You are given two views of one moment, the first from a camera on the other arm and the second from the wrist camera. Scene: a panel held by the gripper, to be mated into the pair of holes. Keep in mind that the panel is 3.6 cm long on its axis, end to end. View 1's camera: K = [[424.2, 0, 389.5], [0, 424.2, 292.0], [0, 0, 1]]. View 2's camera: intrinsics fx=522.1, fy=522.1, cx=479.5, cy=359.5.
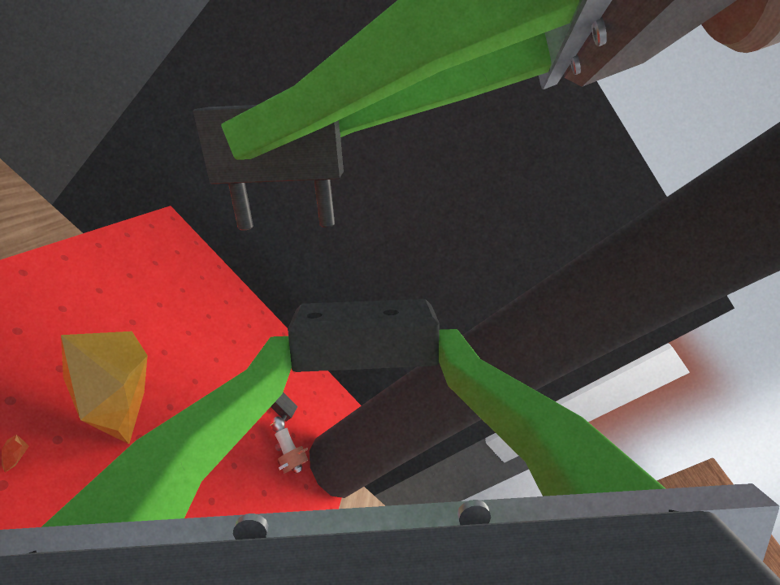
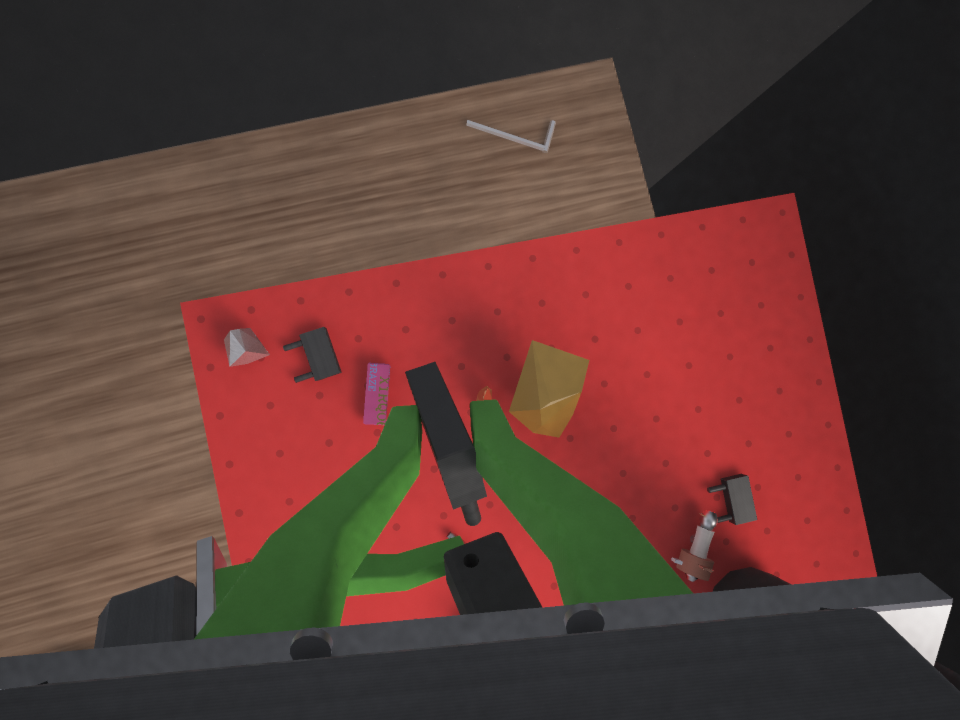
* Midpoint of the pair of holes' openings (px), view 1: [352, 313]
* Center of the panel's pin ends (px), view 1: [286, 227]
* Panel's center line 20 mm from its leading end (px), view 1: [276, 163]
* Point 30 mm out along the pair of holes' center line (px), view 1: [348, 227]
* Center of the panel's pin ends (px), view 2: [460, 487]
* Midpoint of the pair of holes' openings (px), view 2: [486, 594]
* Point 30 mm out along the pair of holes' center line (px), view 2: [485, 538]
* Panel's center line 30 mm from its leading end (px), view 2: [440, 420]
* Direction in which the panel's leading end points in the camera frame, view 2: [0.17, 0.77, 0.61]
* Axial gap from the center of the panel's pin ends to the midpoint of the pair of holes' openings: 30.6 mm
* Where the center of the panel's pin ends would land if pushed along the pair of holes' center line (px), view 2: [464, 544]
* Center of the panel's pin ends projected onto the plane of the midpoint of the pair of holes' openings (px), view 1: [295, 315]

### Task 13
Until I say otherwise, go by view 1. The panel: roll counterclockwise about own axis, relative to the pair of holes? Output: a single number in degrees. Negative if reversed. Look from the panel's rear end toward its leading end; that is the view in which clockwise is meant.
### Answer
-5

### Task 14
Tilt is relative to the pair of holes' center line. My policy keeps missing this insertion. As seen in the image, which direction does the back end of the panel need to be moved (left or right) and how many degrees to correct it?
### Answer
Right, 3 degrees

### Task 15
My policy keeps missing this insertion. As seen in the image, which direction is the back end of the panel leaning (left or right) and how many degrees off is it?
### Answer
Left, 3 degrees

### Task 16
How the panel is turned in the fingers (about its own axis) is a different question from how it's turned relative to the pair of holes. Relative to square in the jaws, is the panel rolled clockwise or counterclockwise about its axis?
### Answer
Counterclockwise

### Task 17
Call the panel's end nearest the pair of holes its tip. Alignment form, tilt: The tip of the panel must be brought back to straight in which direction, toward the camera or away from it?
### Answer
The tip must be brought back 8° toward the camera.

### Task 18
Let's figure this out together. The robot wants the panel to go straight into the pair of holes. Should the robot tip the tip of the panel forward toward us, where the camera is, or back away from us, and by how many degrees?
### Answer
Forward toward us, 8 degrees.

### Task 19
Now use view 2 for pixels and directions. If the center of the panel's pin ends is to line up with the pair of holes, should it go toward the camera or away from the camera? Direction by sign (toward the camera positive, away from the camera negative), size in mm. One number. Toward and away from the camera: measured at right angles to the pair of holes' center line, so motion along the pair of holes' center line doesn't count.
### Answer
18.7
